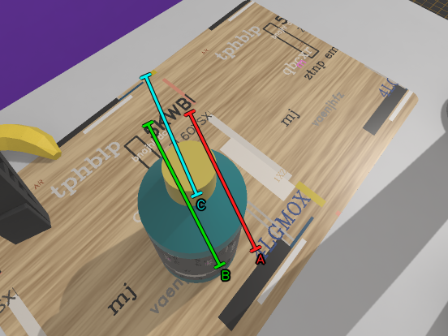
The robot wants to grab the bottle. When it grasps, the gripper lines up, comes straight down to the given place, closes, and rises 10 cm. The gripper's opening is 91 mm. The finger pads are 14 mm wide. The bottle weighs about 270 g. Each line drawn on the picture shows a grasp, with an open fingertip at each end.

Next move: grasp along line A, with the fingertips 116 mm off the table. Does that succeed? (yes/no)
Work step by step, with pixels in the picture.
Open fingertips: (189, 113) and (255, 249)
Way in: clear.
The fingers overlap it by 26 mm from their tips.
They meet a corner or a slope.
That's too steep for friction to hold.
Answer: no
